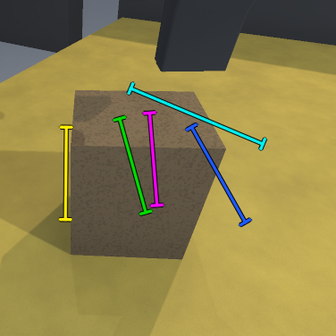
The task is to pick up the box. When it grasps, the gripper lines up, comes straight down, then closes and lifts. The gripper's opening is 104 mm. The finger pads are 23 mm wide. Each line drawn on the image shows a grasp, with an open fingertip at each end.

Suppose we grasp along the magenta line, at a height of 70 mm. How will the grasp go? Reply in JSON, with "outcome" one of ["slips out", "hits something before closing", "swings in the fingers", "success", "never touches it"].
{"outcome": "success"}
